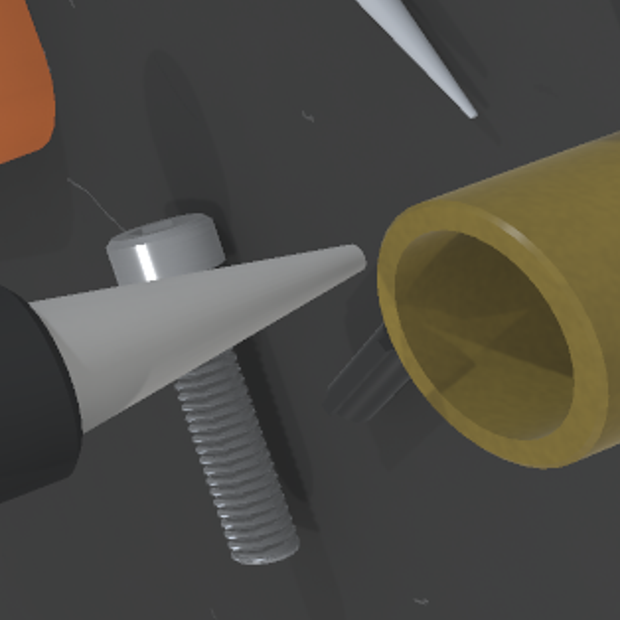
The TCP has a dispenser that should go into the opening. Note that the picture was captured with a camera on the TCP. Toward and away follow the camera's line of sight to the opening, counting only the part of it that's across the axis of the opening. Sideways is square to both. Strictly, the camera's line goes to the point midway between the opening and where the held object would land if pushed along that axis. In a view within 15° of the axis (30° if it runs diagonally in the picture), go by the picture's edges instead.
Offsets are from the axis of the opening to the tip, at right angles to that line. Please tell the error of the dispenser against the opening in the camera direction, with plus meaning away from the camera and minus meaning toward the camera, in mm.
+4.2 mm
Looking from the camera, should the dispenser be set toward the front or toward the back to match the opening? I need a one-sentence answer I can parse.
It should be set toward the front.
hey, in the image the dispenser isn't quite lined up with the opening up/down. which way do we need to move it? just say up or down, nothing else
down
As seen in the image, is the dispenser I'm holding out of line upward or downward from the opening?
upward
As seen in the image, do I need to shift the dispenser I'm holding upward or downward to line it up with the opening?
downward
